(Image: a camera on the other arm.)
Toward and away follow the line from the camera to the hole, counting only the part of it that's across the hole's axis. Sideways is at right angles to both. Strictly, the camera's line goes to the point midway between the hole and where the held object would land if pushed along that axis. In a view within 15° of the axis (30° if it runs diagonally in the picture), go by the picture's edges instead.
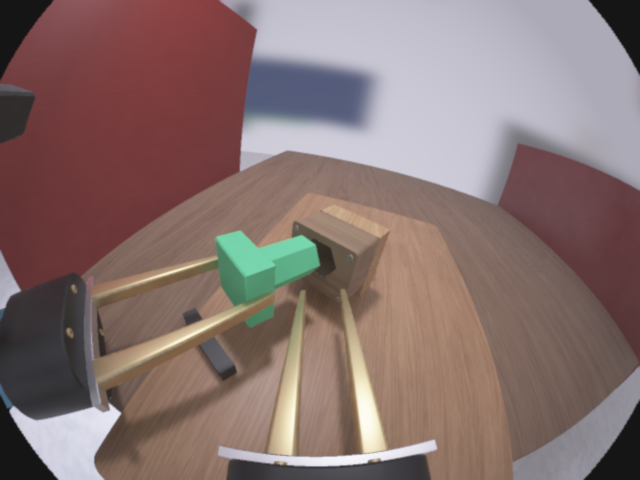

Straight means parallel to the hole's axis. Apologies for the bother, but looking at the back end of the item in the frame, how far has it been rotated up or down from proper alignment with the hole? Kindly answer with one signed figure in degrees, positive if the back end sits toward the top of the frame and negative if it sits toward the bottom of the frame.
+6.5°
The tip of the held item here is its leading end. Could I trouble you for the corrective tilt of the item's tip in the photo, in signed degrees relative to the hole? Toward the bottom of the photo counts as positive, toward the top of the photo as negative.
-6.5°
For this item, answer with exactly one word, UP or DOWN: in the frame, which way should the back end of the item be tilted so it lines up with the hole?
DOWN
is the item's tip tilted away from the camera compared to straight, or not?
no
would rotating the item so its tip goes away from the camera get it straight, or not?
yes
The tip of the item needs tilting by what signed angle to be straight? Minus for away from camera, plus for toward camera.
-4.6°
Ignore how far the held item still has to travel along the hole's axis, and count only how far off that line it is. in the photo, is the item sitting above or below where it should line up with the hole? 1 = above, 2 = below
1
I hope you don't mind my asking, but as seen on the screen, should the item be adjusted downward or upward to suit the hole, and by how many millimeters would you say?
Downward, 8 mm
